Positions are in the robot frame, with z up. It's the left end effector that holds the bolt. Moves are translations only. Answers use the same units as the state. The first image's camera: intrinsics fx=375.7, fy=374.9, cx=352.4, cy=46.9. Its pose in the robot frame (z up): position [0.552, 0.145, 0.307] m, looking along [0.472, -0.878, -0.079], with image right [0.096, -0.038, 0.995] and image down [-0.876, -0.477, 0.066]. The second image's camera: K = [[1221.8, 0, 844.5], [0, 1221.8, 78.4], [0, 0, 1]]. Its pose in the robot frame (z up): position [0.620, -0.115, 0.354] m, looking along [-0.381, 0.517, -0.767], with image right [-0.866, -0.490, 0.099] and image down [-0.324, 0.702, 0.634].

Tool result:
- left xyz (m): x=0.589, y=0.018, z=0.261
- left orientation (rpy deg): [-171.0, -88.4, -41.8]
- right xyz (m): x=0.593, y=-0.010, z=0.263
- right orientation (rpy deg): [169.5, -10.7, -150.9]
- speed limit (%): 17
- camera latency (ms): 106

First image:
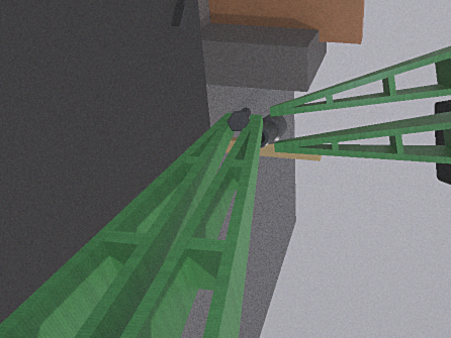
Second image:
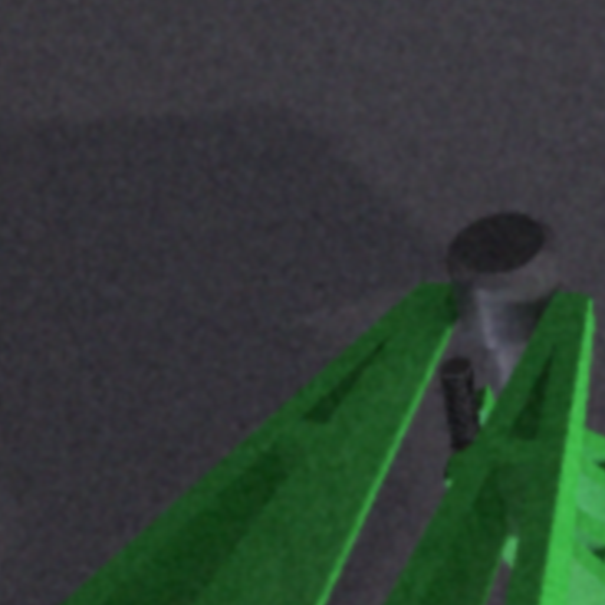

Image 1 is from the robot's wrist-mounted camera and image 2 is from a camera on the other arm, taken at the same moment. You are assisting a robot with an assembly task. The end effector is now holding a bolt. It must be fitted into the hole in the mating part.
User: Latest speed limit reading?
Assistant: 17%
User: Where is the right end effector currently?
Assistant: x=0.593, y=-0.010, z=0.263
